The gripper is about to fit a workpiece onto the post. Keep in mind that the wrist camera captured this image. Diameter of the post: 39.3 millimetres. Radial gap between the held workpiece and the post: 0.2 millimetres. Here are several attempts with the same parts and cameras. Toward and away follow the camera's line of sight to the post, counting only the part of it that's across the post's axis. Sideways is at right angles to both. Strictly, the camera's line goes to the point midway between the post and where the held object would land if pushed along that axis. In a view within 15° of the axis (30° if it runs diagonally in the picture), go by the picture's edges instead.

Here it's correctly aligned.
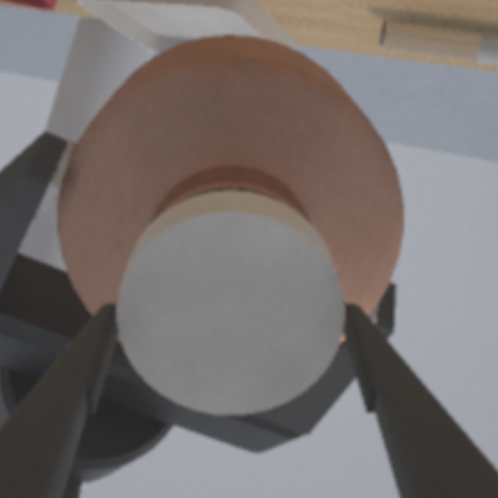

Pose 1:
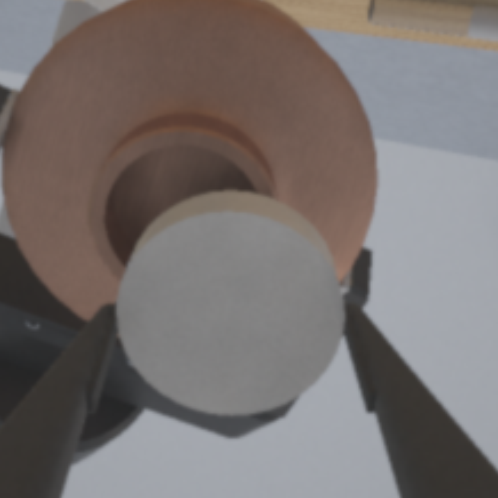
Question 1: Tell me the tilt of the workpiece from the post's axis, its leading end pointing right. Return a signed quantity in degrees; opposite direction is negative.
+2
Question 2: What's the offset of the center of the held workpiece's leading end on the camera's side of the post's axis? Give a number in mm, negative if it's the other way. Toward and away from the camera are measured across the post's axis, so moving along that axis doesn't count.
-13.9
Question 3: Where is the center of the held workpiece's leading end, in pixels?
(232, 289)
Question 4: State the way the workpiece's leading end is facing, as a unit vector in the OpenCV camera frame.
[0.04, -0.31, 0.95]

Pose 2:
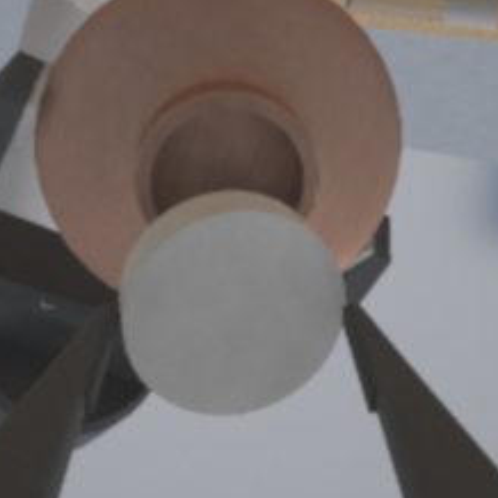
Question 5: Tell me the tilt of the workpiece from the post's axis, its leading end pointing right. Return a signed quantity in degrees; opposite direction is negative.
-8
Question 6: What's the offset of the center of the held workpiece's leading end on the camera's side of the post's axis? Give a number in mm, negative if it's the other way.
-20.3
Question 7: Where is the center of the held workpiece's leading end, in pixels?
(225, 290)
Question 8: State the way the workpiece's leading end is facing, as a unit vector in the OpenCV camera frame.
[-0.21, -0.30, 0.93]

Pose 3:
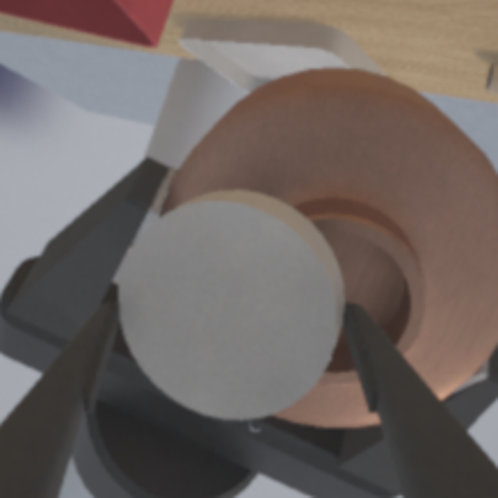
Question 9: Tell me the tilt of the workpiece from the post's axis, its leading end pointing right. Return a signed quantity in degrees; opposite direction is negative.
+9
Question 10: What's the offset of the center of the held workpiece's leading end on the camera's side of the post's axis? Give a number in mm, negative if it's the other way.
+1.0
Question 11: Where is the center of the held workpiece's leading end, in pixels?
(239, 293)
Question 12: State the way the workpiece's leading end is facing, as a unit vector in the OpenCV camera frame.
[0.28, -0.16, 0.95]

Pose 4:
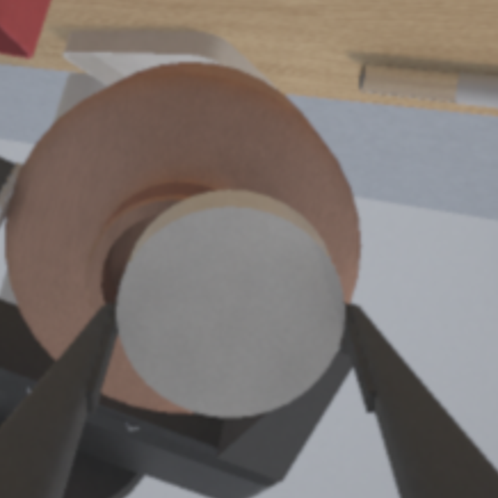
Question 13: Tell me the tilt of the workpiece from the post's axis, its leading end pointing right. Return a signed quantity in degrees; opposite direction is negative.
-1
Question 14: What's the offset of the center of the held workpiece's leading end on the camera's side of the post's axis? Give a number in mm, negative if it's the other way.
+1.8
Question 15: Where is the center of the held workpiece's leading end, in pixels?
(230, 291)
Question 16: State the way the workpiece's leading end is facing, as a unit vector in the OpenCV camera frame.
[-0.01, -0.25, 0.97]

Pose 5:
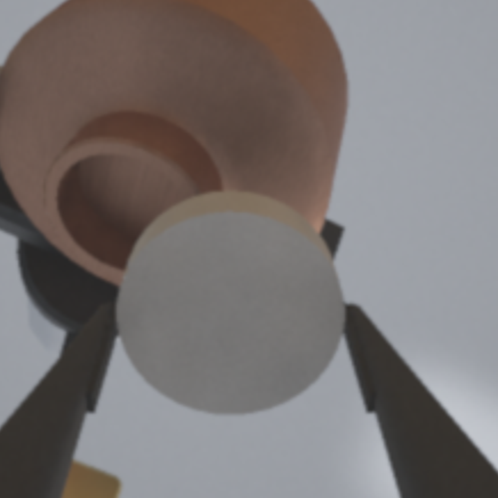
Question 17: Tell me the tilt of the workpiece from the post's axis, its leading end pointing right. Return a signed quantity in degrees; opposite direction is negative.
-6
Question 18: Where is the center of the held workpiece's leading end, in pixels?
(230, 289)
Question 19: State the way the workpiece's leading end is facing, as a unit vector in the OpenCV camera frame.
[0.00, -0.31, 0.95]

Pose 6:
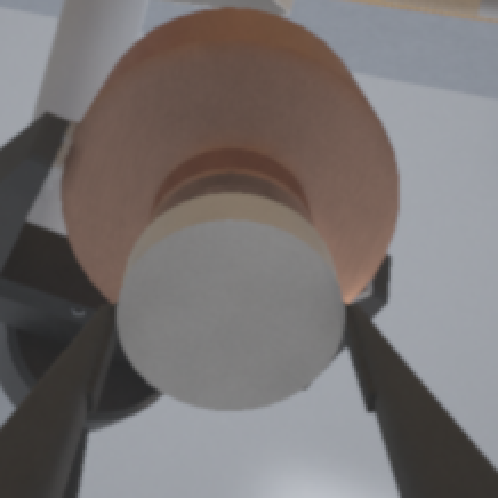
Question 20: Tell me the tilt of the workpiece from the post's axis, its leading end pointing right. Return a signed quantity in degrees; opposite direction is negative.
0
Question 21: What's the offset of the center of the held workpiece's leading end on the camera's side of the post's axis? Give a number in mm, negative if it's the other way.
+0.1
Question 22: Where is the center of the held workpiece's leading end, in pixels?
(230, 288)
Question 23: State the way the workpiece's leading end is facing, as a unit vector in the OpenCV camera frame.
[-0.01, -0.39, 0.92]

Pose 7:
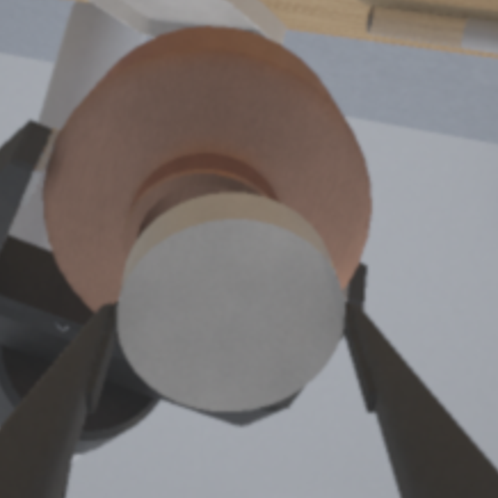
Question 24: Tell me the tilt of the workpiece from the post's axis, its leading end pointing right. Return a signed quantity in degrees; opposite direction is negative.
-3
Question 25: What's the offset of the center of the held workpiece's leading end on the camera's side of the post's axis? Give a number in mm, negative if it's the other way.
+1.3
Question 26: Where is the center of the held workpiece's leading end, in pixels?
(228, 288)
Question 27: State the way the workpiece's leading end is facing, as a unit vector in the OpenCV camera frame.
[-0.05, -0.39, 0.92]
